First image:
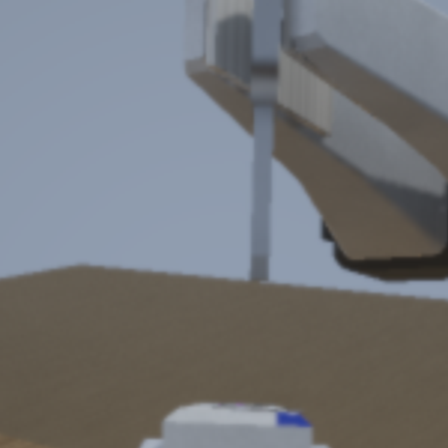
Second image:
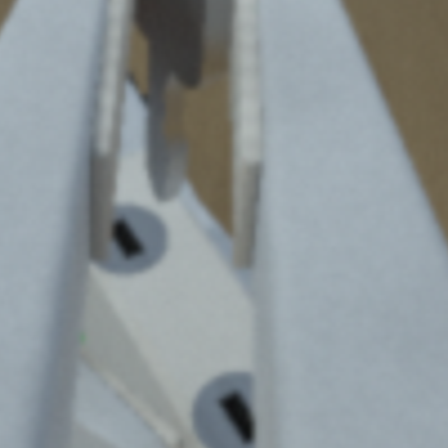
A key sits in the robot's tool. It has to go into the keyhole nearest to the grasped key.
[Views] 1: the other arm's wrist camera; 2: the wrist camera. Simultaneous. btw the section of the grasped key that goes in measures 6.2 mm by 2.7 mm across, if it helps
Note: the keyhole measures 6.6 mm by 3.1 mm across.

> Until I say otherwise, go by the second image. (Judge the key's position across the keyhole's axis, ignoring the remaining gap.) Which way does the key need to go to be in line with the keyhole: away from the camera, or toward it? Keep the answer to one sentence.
It needs to go away from the camera.
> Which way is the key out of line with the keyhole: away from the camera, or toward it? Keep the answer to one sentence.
It is out of line toward the camera.
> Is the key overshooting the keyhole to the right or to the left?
right
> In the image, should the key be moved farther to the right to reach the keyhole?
No
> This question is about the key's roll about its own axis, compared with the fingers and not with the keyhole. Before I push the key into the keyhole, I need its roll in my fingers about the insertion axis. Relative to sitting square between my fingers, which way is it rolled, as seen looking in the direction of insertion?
Counterclockwise
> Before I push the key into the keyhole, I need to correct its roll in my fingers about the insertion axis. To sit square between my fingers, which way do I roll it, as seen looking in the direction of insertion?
Clockwise
